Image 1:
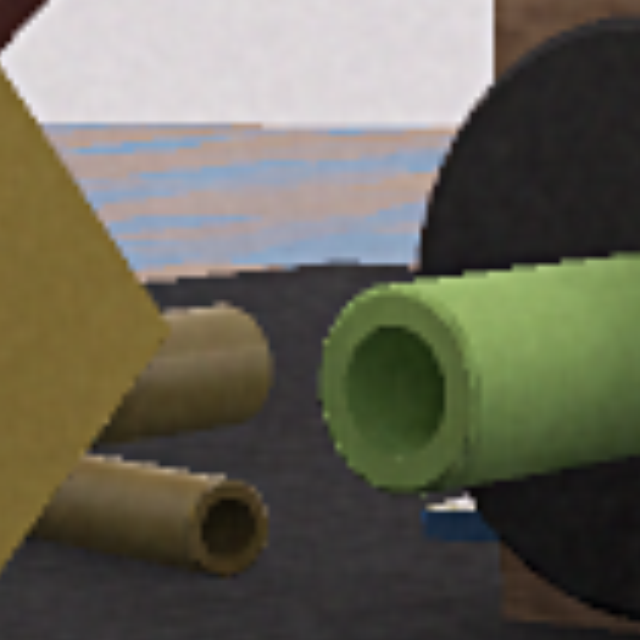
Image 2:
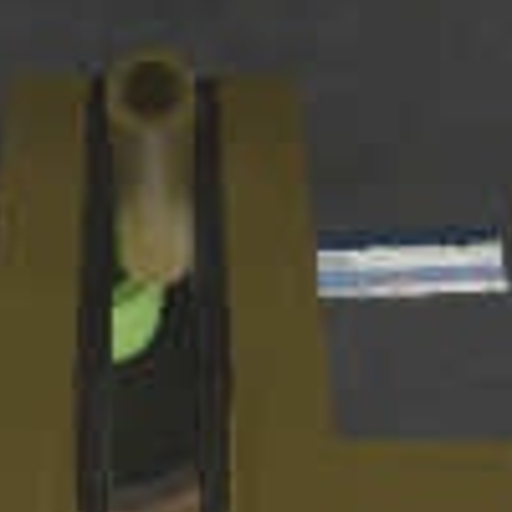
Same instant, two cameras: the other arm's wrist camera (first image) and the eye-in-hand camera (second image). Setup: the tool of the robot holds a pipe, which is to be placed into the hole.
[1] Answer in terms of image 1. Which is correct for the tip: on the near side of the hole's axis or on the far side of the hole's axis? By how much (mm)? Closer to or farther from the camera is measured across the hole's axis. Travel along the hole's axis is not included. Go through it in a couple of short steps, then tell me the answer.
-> Image 1: tip at [226, 365], hole at [395, 391]
Image 2: tip at [156, 252], hole at [99, 254]
Let g be the gap along the axis, d the offset away from image 1's camera, and s the offset downward in image 1
s ≈ -2.7 mm
In image 1 it looks 8.7 mm out along the axis: 0.65 g + 0.76 d + 0.01 s = 8.7
In image 2 it looks 5.1 mm across the axis (right is positive): 1.0 d - 0.07 s = 5.1
Solving: g = 7.7 mm, d = 4.9 mm
Final answer: 4.9 mm to the far side
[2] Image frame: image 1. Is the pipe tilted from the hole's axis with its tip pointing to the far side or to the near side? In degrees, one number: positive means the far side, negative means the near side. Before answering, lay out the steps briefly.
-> If it were straight, the pipe would be seen about 43° from end-on
It's seen about 42° from end-on
Its tail end leans 43 - 42 = 1° to the near side, so its tip points to the far side
Final answer: 1
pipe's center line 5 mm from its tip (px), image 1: [162, 375]
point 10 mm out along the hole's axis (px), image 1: [272, 410]
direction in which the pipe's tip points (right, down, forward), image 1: [0.54, -0.04, 0.84]
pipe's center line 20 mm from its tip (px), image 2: [154, 190]
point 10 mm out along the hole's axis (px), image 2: [97, 225]
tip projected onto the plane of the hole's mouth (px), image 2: [156, 272]
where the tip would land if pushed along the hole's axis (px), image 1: [320, 352]
